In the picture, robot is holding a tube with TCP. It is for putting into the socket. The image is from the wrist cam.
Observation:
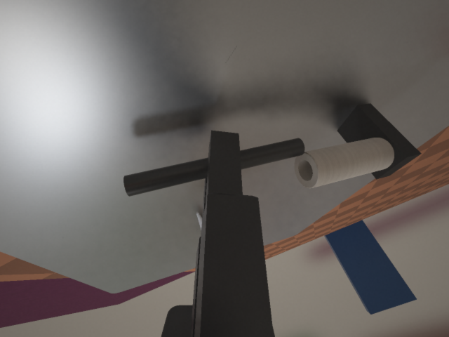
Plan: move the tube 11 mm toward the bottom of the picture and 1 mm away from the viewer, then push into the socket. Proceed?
Not yet. Swing the tube's rear end 4° toward the viewer, pivoting on its tip. Then make that move, and guide it straight in.
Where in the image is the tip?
[299, 146]
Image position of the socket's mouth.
[305, 170]
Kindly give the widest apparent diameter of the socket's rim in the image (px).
22
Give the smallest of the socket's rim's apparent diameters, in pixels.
14
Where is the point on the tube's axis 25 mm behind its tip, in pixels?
[245, 159]
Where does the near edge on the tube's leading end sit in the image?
[304, 145]
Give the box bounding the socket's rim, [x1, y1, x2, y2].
[298, 159, 312, 180]
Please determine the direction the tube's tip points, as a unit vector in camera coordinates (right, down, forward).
[0.95, -0.22, 0.22]
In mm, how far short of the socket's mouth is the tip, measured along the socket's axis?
1 mm
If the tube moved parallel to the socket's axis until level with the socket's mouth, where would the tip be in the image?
[301, 146]
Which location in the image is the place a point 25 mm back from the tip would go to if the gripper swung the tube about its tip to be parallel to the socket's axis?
[246, 156]
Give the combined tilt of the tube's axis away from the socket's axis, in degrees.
4
